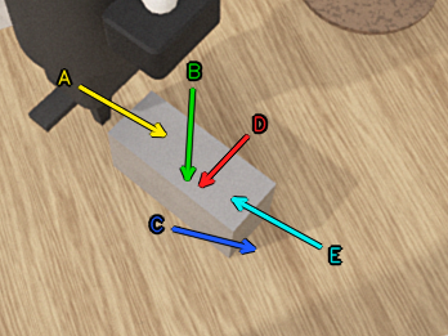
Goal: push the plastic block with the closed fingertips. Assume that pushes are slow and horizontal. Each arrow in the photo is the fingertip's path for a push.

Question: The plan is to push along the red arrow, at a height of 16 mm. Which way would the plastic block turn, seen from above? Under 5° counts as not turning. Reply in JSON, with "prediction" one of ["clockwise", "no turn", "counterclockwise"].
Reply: {"prediction": "clockwise"}
